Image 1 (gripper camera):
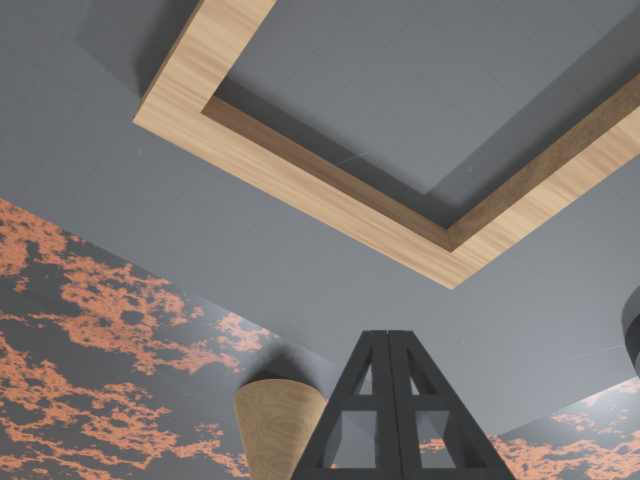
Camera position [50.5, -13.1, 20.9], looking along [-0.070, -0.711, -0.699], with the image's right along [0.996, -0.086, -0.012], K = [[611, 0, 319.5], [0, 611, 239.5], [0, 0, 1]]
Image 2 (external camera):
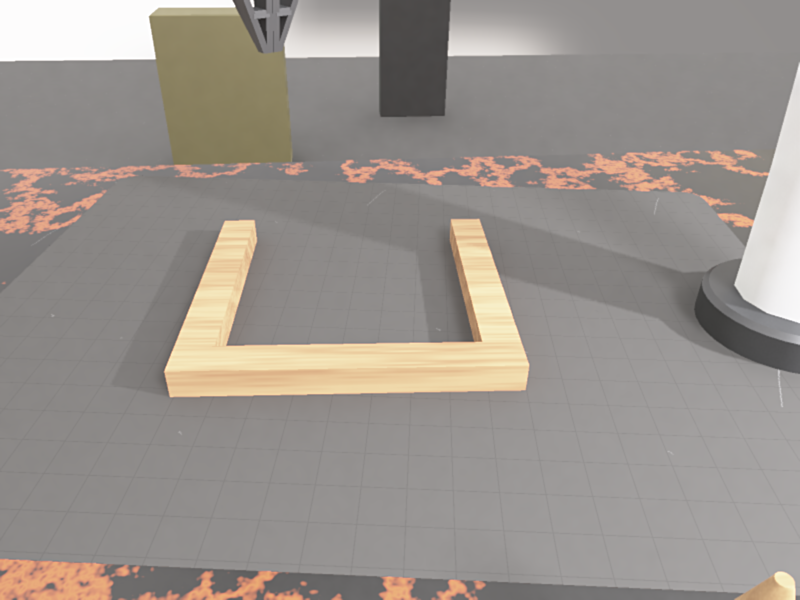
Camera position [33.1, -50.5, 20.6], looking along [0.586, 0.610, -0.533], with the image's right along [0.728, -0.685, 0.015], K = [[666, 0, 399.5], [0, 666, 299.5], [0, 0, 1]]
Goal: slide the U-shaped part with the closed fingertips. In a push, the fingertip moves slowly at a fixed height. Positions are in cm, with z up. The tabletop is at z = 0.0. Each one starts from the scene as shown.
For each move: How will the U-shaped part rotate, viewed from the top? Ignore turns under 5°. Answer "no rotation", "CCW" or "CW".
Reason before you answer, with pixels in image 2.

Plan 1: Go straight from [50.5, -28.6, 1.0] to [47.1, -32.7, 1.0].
Center of mass: [351, 311]
Path: [348, 332] to [345, 402]
Looking along the push, its line passes 0.1 cm right of the center of mass.
That leaves almost no lever to turn it.
Answer: no rotation

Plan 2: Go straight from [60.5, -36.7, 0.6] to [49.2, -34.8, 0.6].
Center of mass: [351, 311]
Path: [591, 331] to [414, 410]
Looking along the push, its line passes 8.3 cm left of the center of mass.
Pushing on the left turns it clockwise.
Answer: CW
